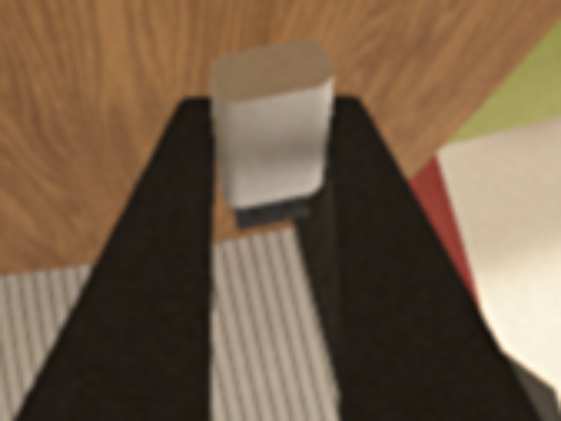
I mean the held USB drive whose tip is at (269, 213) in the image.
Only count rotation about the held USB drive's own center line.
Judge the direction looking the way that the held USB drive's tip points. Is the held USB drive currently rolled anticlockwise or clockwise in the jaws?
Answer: Anticlockwise

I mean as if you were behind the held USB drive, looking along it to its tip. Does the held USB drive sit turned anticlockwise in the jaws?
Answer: Yes

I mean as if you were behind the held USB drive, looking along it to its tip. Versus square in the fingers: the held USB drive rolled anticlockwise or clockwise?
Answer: Anticlockwise

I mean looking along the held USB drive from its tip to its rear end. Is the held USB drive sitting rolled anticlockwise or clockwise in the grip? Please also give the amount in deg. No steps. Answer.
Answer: Clockwise, 12°
